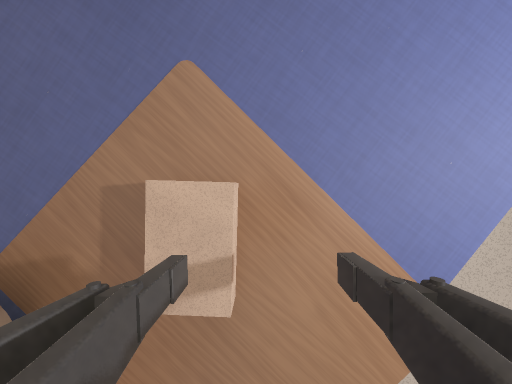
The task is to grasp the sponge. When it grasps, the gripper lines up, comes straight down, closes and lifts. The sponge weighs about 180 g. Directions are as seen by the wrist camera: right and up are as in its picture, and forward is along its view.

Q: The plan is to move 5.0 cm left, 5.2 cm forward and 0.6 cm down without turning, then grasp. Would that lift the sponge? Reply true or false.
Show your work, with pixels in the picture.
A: Open fingertips: [151, 253] and [253, 251]
Their height above the table: 1.3 cm
Way in: clear.
The fingers overlap it by 1.7 cm from their tips.
Width at the pads: 6.9 cm
Once gripped, the pads press on it head-on.
Weight: about 180 g
Center of mass: [194, 243], 0.9 cm horizontally from the middle of where it's gripped
The pads can hold that.
Answer: true
